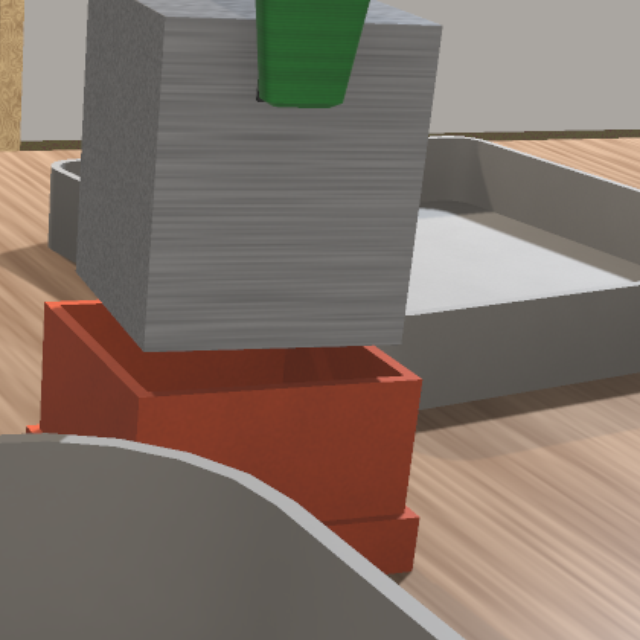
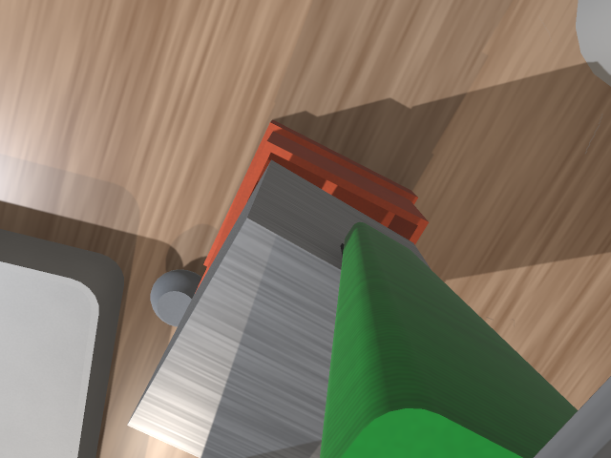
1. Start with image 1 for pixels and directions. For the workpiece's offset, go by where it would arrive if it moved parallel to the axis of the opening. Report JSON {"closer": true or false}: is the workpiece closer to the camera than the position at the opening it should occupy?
{"closer": false}
